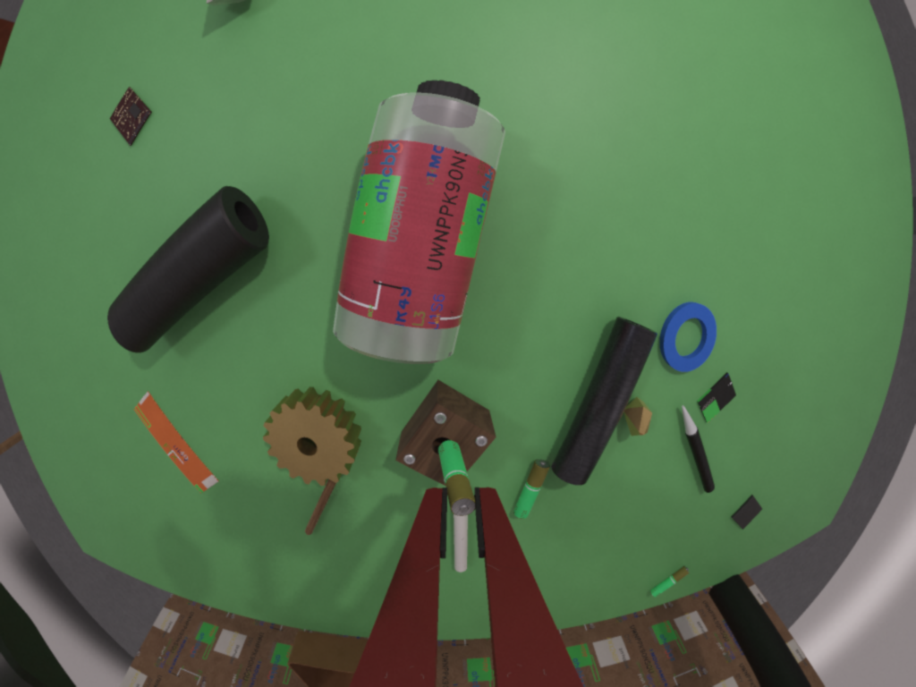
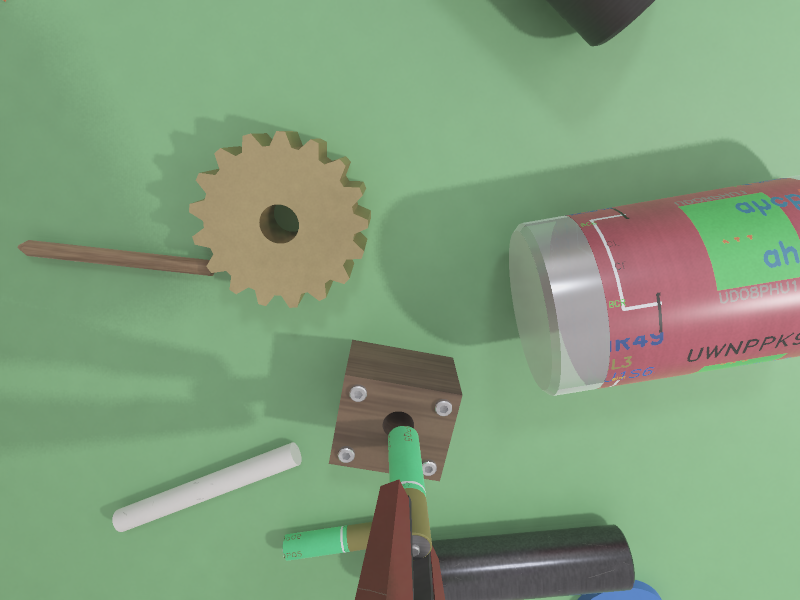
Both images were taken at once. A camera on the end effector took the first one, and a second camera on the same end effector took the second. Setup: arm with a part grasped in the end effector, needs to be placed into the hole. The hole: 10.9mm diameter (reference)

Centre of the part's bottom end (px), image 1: [448, 448]
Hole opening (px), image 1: [442, 446]
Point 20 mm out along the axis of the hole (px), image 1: [442, 469]
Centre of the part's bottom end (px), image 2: [403, 437]
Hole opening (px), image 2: [398, 425]
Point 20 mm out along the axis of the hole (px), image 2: [398, 460]
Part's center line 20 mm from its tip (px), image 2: [406, 480]
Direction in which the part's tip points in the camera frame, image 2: [-0.06, -0.41, 0.91]
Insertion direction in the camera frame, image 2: [-0.02, -0.31, 0.95]
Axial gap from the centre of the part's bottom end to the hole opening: 3.1 mm
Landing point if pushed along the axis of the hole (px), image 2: [402, 432]
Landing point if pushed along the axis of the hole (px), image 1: [448, 445]
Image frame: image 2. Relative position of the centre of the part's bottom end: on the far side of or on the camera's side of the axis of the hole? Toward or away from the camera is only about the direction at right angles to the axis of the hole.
Far side
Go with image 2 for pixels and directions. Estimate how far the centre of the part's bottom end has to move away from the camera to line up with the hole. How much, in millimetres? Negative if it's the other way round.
-2.8
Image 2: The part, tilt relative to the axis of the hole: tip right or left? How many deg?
2 degrees left
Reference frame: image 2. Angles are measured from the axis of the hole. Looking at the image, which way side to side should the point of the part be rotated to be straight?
Right
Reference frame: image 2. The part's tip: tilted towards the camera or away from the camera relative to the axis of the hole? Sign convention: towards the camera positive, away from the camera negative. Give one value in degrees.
6
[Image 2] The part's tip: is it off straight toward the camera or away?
Toward, by 6°.
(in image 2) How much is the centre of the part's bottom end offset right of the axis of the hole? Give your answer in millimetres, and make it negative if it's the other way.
1.5
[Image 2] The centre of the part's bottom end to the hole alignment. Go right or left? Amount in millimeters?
1.5 mm left
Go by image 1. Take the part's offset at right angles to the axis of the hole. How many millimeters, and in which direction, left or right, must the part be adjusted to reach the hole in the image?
3.2 mm, left
